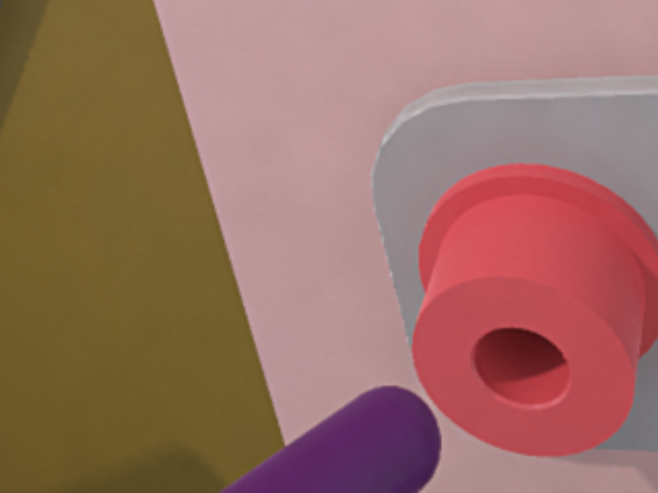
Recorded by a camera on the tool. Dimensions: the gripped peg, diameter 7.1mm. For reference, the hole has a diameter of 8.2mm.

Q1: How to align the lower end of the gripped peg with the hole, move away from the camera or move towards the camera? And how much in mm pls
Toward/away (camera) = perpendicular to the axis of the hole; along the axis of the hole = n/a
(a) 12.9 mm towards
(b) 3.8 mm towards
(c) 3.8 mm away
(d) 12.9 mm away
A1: d

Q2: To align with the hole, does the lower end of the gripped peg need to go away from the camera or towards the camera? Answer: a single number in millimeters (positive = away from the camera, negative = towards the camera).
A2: 12.9

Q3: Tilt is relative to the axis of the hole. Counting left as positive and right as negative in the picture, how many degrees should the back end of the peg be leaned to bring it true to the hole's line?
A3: -31°

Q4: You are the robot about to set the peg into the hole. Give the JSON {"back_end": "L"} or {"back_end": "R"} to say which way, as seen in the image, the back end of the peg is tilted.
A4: {"back_end": "L"}

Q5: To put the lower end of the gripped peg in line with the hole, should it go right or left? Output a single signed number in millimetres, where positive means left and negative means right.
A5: -6.0

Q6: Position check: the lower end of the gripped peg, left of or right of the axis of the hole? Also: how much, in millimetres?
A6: Left, 6.0 mm

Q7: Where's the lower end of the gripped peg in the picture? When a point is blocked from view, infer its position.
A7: [425, 416]

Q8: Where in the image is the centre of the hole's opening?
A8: [520, 368]

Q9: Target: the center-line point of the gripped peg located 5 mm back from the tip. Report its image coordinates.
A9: [373, 454]

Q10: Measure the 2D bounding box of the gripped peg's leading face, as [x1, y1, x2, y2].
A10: [409, 393, 442, 439]

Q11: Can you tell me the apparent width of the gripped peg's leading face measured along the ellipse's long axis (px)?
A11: 51 px

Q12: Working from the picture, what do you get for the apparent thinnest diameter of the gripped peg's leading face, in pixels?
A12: 25 px

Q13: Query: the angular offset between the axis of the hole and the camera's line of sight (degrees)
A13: 45°

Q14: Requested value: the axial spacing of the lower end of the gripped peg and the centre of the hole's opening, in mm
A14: 19.8 mm

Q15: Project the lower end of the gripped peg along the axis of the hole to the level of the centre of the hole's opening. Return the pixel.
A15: [480, 229]

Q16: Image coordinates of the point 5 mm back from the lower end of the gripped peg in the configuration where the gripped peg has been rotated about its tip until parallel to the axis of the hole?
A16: [408, 474]
